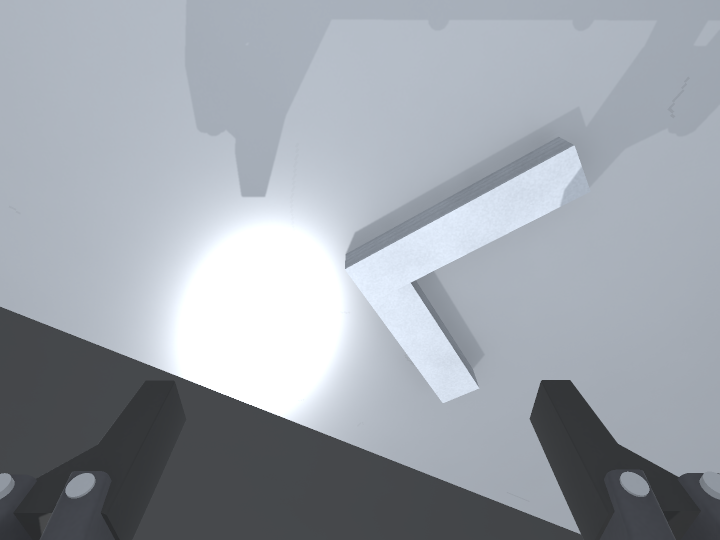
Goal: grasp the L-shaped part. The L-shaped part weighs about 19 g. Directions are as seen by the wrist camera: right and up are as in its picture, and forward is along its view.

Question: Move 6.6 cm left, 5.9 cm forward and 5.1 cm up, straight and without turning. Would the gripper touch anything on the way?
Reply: Yes

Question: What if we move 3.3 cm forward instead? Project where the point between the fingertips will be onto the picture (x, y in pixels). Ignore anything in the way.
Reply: (358, 369)
